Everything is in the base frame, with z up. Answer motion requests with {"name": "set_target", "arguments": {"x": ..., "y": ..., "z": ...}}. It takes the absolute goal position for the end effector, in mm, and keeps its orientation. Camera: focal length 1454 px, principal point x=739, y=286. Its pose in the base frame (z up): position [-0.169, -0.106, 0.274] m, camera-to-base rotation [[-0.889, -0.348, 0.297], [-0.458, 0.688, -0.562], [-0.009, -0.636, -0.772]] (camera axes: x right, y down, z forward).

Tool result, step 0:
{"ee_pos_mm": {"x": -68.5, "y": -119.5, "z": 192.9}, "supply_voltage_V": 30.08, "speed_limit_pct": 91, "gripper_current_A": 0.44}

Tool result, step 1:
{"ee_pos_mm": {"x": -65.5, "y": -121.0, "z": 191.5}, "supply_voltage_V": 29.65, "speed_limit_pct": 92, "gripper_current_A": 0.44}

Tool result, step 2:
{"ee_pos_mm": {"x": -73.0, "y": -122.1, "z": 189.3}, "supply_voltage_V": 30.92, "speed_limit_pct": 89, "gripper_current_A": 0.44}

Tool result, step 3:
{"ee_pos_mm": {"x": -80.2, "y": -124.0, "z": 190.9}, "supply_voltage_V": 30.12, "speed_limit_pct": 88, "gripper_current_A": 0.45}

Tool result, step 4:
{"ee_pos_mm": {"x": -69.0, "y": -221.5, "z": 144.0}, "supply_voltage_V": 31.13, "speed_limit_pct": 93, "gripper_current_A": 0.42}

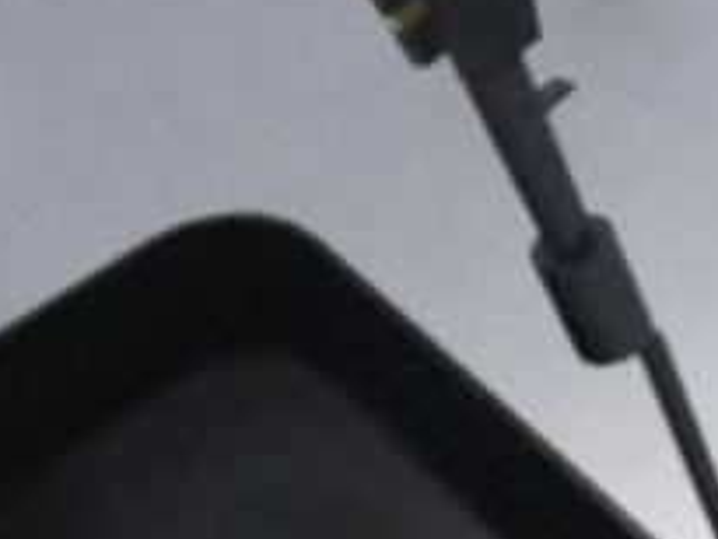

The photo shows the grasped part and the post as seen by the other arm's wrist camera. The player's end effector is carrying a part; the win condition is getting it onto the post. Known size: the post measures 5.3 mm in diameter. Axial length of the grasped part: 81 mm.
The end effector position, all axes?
{"x": -69.0, "y": -221.5, "z": 144.0}
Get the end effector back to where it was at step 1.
{"name": "set_target", "arguments": {"x": -65.5, "y": -121.0, "z": 191.5}}
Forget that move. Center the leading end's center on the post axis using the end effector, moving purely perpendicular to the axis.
{"name": "set_target", "arguments": {"x": -72.5, "y": -224.7, "z": 144.9}}
